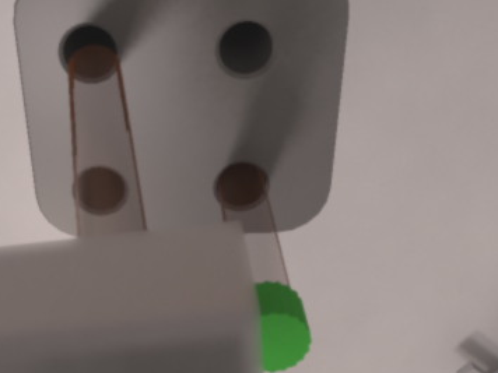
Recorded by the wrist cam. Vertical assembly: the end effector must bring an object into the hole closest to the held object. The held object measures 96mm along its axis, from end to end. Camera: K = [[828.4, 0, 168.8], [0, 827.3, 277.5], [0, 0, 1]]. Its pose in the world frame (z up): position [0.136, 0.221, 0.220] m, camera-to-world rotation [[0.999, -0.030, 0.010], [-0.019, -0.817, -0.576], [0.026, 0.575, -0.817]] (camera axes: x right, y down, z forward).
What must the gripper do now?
Swing the object's tail end 6 deg to the left and 5 deg nearer to the camera, pivoting on its leading end. Shift the object 1.2 mm to the left and 0.7 mm nearer to the camera. Then guide it straight in.
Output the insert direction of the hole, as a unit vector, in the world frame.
[0.00, 0.00, -1.00]
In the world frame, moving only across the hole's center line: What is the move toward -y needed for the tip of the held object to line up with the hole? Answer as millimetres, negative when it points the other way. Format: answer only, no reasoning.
-1.0
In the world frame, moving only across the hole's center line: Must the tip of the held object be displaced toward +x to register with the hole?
no
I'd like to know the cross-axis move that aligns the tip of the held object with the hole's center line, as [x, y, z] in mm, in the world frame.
[-1.0, 1.0, 0.0]
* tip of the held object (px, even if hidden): (94, 67)
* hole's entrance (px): (90, 53)
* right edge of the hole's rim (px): (117, 58)
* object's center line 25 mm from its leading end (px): (101, 136)
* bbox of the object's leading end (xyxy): [70, 45, 118, 89]
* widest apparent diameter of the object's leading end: 48 px
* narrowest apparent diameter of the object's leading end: 44 px
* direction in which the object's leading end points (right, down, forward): [-0.12, -0.65, 0.75]
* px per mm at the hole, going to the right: 5.2
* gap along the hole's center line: 4.9 mm
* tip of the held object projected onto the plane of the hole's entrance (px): (95, 58)
